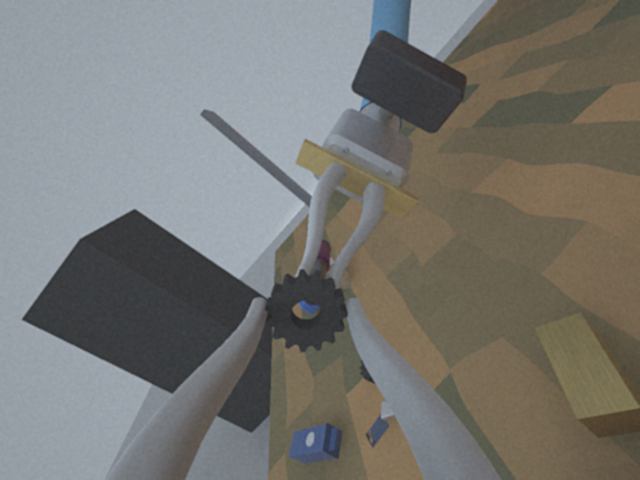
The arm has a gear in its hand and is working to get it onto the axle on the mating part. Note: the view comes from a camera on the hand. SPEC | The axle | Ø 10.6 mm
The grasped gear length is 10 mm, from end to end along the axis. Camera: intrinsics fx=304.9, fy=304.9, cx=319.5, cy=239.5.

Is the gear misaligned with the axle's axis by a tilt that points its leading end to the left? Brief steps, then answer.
Leading end at [306, 305]
10 mm back along its center line: [306, 315]
If it were straight, that would be at [304, 315]
The difference has a component of 1.9 px to the right
At about 2.34 px/mm, that's 1.9 / 2.34 = 0.8 mm
Its tail end leans asin(0.8 / 10) = 5° that way, so its leading end points to the left
Answer: Yes
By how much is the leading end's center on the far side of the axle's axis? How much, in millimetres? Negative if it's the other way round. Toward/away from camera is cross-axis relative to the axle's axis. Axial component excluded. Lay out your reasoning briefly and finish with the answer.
Leading end at [306, 305], axle at [313, 296]
Gap along the axis ≈ 2.6 mm
Pushed straight on, it lands at [307, 303]
Its miss has a component of 7.6 px further from the camera
Scale that way ≈ 2.0 px/mm
Offset = 7.6 / 2.0 = 3.8 mm
Answer: 3.8
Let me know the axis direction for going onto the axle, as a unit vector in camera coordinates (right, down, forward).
[0.04, -0.21, 0.98]
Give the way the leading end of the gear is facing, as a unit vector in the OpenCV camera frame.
[-0.04, -0.22, 0.97]
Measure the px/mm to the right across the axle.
2.1
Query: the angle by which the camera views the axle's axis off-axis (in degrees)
23°
